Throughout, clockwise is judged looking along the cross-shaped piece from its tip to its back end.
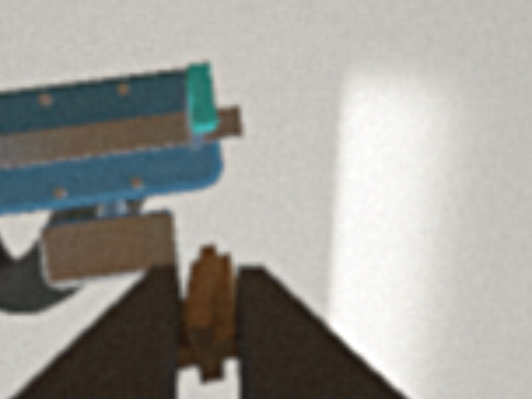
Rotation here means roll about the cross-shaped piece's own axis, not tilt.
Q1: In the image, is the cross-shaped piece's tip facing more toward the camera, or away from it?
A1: Away
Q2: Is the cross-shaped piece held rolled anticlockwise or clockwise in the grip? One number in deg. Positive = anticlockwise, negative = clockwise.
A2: -13.2
